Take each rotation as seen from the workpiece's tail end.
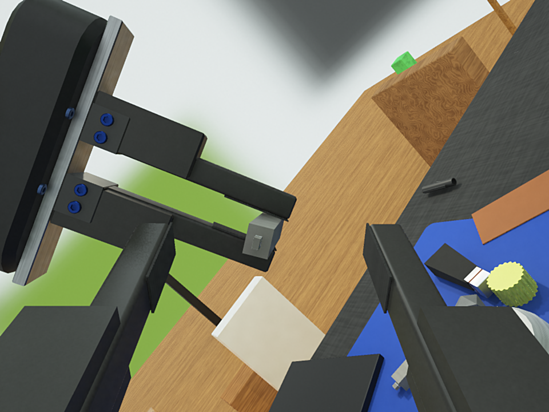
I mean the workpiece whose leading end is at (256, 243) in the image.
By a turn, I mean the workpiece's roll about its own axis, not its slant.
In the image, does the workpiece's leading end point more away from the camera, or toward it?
Toward
